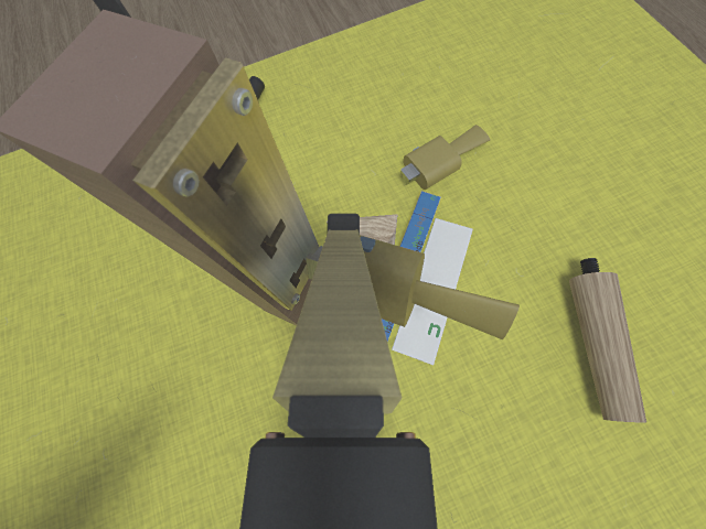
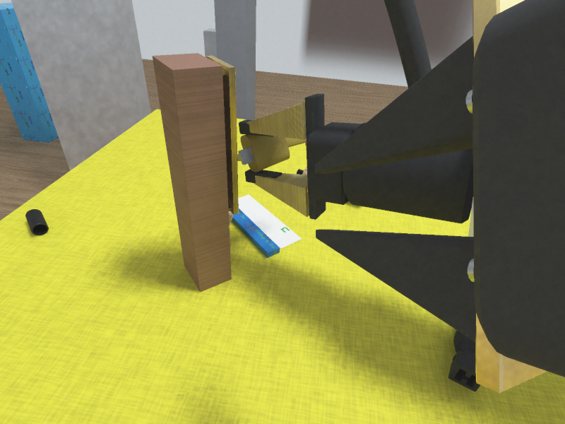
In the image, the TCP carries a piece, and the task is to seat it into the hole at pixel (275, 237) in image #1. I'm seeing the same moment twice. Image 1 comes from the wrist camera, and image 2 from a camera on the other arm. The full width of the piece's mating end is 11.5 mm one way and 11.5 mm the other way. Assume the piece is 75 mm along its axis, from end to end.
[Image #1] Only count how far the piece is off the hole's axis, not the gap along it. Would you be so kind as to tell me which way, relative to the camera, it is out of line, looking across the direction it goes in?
Away from the camera
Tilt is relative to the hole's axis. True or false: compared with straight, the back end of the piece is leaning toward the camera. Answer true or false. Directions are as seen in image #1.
true
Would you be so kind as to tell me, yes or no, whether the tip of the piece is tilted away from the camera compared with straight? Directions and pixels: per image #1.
Yes
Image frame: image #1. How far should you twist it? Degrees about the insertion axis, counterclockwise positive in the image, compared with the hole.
+25
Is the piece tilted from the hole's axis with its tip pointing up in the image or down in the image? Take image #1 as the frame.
down
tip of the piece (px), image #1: (313, 259)
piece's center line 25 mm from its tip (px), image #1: (371, 277)
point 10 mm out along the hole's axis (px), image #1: (299, 247)
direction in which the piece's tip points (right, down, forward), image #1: [-0.91, -0.29, 0.30]
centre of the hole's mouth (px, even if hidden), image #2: (227, 140)
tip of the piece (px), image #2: (238, 158)
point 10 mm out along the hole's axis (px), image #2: (239, 138)
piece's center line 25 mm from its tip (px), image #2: (264, 148)
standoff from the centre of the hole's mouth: 10.5 mm
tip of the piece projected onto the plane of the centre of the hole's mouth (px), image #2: (226, 160)
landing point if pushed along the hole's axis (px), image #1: (291, 249)
